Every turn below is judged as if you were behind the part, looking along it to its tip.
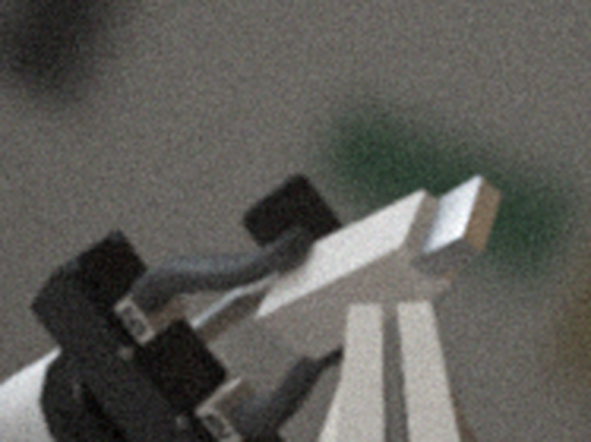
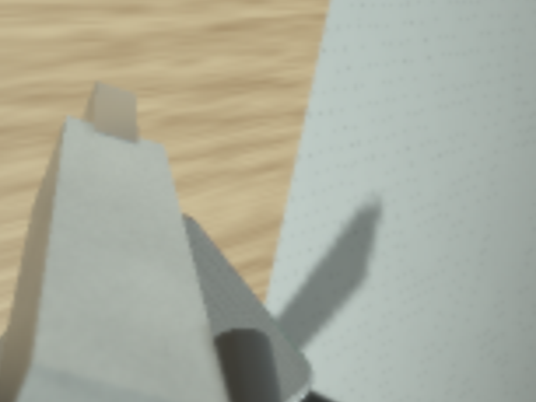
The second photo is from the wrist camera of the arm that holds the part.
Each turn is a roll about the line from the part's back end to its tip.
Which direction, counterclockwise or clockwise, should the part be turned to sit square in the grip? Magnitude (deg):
19° counterclockwise
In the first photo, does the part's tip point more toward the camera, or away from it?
toward
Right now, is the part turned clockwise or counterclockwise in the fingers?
clockwise
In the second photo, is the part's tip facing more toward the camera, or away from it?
away
